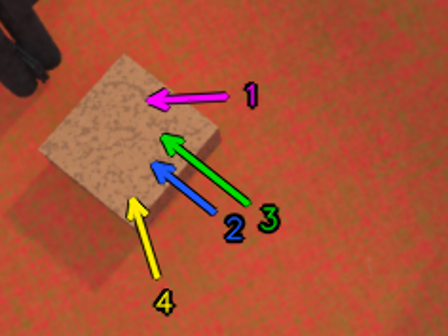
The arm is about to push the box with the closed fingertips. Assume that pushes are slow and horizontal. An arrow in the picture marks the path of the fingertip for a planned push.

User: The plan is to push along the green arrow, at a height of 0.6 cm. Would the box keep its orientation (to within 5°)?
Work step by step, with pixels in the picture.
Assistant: The push goes from [247, 203] to [164, 137].
In the picture, it goes mostly left.
The center of mass is at [132, 145].
The push's line passes above the center of mass.
Pushing left, above the center of mass, turns it counterclockwise.
Answer: No
